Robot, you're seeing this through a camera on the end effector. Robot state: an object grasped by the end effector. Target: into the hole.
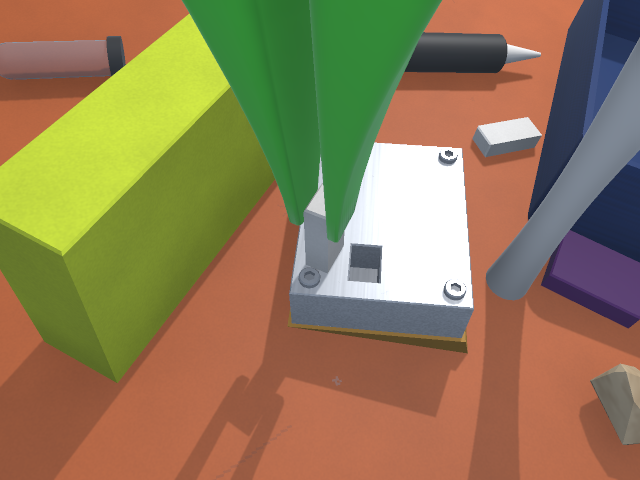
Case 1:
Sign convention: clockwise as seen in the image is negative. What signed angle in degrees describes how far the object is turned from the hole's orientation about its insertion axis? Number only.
-21

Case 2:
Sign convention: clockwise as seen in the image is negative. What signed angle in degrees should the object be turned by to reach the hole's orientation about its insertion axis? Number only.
21

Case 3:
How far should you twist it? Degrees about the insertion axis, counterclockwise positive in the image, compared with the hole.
+21

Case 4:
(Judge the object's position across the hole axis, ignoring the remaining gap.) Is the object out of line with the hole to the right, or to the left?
left

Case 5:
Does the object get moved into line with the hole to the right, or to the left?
right

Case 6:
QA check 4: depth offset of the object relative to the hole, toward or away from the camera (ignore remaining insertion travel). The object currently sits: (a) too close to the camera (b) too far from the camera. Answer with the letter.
b

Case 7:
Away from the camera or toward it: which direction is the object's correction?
Toward the camera.
